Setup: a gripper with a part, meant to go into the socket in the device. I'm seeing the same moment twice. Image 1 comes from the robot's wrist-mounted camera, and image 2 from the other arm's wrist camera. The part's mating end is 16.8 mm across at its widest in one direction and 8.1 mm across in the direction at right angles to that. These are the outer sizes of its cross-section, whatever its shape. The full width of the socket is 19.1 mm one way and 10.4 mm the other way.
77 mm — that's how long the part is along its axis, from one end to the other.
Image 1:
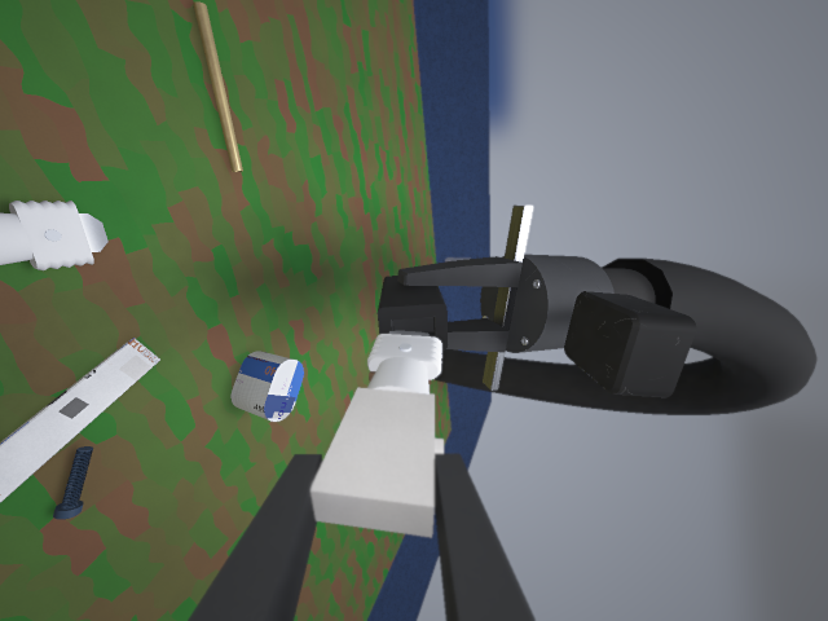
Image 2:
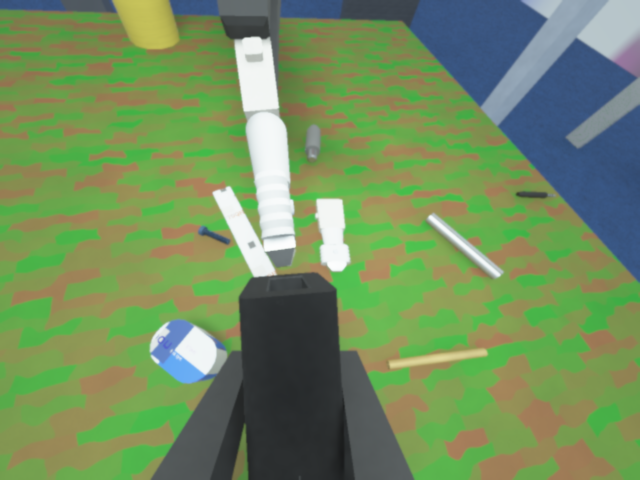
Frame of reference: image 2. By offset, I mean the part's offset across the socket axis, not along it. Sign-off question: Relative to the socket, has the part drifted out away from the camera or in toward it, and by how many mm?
Out away from the camera, 1.8 mm
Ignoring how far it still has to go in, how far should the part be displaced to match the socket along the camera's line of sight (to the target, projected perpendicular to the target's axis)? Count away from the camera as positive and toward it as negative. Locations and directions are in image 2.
-1.8 mm
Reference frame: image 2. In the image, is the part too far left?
Yes
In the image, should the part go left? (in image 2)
No
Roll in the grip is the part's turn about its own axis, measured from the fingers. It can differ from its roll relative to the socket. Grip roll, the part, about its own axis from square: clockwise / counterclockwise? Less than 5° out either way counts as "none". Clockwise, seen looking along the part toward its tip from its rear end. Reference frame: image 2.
none
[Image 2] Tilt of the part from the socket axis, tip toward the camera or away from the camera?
Toward
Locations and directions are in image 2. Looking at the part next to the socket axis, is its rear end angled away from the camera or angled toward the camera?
Away
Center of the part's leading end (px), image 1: [410, 335]
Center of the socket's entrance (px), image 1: [414, 329]
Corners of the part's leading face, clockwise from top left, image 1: [400, 330], [420, 331], [419, 339], [400, 338]
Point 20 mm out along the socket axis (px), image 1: [416, 350]
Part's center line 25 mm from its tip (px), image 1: [403, 369]
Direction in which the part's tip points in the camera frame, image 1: [0.13, -0.41, 0.90]
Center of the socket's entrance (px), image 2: [287, 282]
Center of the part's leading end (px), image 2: [284, 266]
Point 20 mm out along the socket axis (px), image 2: [283, 214]
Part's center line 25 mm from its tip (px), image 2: [273, 186]
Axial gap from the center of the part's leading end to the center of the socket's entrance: 4.5 mm
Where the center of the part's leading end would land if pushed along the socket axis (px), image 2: [284, 281]
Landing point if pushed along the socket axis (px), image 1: [410, 331]
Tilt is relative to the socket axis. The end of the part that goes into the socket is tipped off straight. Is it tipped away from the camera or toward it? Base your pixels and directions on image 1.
toward
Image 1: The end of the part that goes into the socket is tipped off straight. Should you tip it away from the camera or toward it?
away
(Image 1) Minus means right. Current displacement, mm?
1.9 mm
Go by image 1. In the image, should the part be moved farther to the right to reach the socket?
Yes
